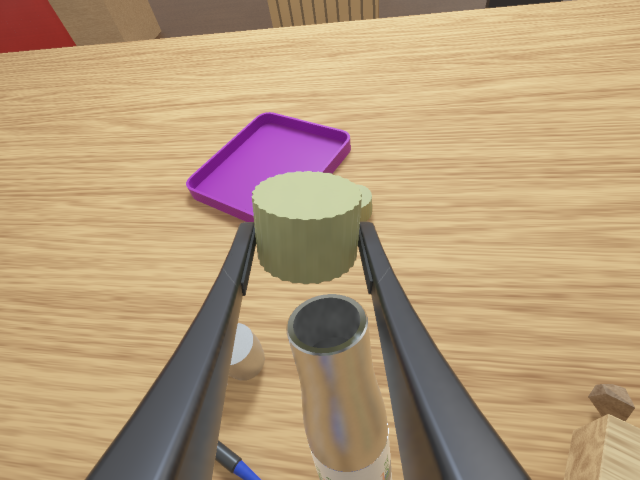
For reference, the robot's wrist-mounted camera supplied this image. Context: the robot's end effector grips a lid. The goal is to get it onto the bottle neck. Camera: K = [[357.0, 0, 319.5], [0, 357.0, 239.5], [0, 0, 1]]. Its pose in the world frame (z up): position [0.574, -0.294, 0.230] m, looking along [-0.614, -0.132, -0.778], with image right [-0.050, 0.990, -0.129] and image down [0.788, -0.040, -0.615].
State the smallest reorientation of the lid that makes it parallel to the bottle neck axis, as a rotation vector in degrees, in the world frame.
[9, 0, 3]
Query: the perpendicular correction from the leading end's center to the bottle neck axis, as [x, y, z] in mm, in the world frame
[11.7, 4.3, 4.1]
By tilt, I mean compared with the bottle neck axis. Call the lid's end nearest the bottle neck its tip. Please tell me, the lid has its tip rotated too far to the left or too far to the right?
Too far to the left.
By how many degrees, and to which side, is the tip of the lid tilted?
9° to the left
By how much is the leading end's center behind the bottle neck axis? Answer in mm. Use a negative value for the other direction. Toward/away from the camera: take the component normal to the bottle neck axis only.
13.0
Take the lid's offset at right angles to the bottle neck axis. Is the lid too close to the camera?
No.
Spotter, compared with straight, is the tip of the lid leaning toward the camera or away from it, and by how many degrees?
Away from the camera, 2°
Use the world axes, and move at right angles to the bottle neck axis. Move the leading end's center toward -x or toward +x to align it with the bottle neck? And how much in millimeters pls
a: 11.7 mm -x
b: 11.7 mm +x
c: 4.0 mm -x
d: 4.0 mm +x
b
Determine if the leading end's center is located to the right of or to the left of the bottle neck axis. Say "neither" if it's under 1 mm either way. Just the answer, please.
left
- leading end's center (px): (307, 252)
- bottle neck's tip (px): (326, 320)
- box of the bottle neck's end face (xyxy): [287, 294, 366, 353]
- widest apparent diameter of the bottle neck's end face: 79 px
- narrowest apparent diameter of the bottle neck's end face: 58 px
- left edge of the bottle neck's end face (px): (287, 328)
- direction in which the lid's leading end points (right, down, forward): [-0.02, 0.84, 0.55]
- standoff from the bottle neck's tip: 15.4 mm
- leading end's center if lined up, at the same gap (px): (318, 278)
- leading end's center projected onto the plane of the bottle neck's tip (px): (315, 292)
